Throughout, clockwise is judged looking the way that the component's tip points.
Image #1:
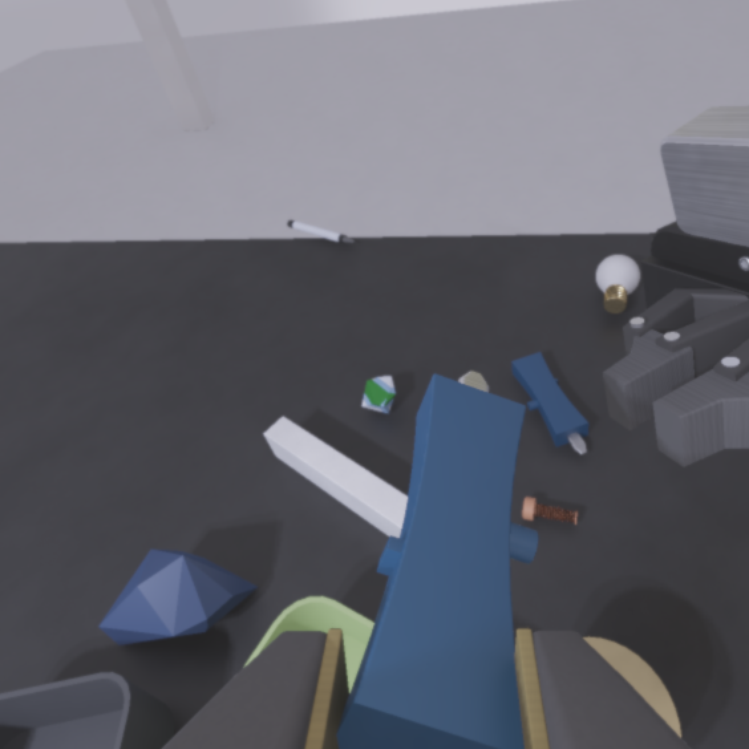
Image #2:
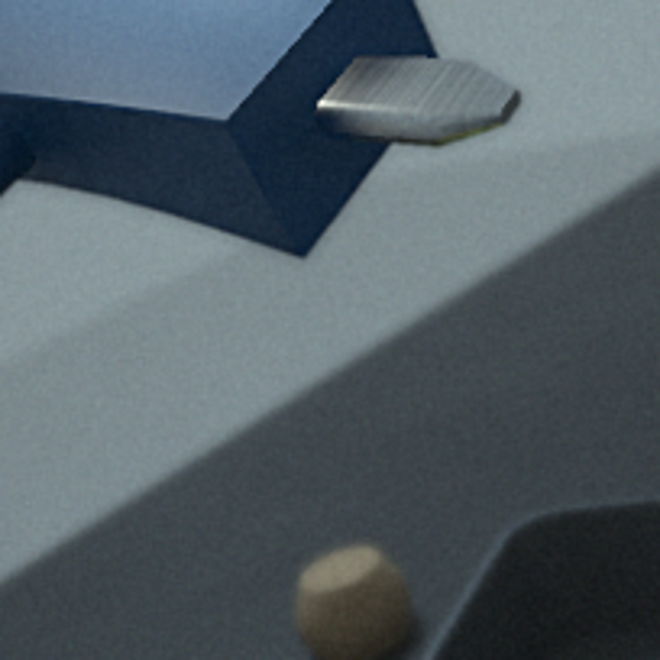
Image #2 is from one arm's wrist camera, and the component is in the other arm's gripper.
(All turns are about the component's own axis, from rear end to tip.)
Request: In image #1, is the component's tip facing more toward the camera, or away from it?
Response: away
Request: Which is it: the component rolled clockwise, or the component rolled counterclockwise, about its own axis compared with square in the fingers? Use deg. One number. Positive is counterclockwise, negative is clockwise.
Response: -19
